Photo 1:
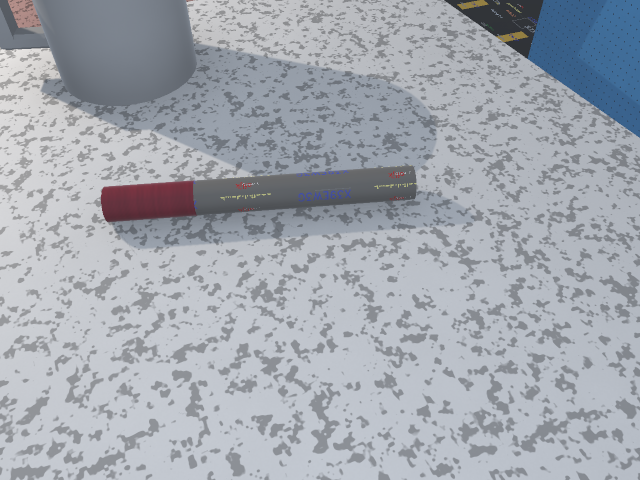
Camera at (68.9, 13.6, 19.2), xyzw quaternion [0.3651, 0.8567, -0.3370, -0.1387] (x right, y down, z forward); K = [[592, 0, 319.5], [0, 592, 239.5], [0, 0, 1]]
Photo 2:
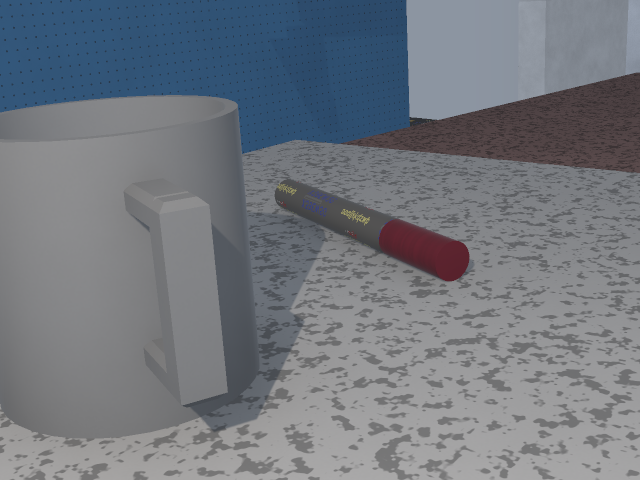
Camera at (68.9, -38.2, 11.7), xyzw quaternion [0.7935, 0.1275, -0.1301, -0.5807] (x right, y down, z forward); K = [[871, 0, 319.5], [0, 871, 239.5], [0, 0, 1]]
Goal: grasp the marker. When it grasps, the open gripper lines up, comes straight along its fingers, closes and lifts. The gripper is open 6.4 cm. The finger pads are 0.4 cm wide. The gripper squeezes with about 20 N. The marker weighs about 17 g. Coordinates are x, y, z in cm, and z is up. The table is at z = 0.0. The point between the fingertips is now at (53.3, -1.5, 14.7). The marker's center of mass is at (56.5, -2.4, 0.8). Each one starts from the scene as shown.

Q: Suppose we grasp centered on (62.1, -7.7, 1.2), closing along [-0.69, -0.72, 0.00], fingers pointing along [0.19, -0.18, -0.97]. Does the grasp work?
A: No.

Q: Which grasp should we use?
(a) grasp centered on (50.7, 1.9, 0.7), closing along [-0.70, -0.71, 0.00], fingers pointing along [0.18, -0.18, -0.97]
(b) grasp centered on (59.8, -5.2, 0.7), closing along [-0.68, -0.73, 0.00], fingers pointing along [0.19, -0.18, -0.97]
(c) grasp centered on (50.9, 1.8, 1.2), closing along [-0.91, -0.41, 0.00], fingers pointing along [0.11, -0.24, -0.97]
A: (b)

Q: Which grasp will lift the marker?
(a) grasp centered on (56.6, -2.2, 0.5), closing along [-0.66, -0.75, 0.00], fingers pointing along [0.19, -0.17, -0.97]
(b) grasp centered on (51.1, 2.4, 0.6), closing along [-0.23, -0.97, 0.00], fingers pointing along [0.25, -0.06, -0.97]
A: (a)

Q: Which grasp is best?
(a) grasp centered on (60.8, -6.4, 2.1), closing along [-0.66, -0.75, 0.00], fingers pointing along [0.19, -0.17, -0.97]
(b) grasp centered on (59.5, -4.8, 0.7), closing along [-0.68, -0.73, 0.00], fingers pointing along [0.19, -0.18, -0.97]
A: (b)

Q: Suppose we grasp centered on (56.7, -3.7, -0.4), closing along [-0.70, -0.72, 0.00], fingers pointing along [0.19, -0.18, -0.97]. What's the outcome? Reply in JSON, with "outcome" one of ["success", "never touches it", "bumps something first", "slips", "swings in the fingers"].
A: {"outcome": "bumps something first"}

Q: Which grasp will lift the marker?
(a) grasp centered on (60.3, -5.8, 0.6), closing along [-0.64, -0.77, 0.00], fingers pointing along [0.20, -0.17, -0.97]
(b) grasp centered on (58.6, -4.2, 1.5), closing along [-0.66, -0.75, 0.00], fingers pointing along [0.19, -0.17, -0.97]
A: (a)
